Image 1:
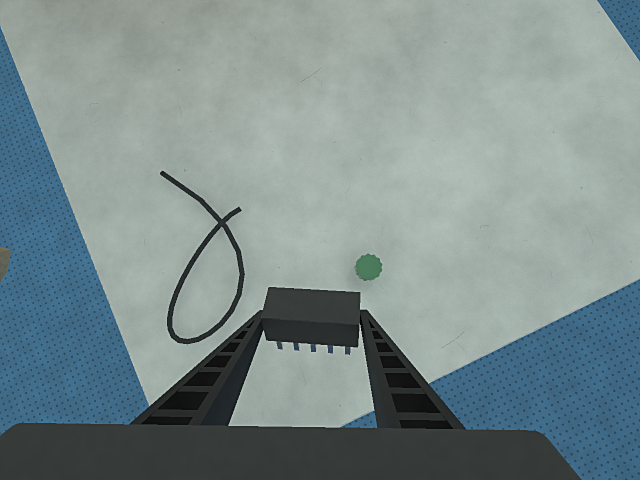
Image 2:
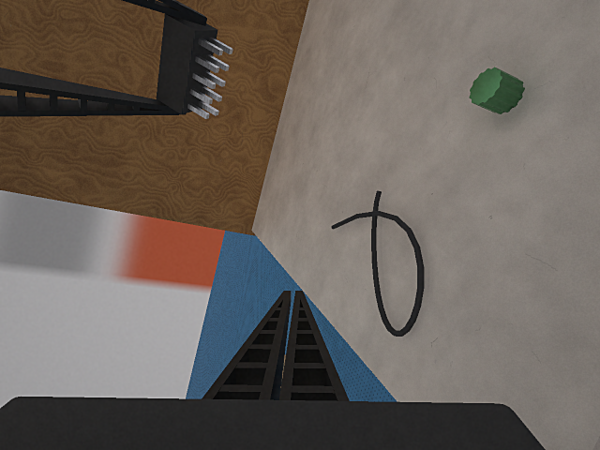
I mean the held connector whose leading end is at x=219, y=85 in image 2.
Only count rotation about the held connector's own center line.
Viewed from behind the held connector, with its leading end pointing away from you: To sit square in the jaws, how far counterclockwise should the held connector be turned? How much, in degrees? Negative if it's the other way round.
5

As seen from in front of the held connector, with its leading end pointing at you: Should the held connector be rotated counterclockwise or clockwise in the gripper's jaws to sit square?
Clockwise
